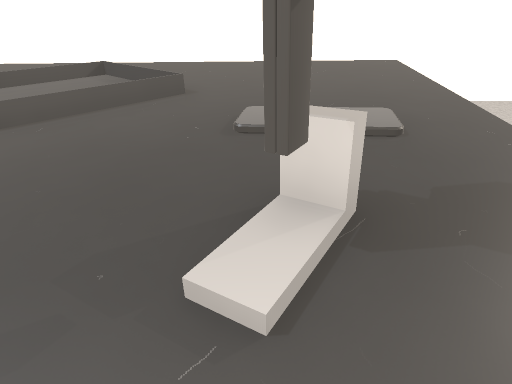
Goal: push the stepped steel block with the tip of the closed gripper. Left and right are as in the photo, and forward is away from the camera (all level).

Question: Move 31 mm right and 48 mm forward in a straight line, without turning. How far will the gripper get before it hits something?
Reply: About 18 mm
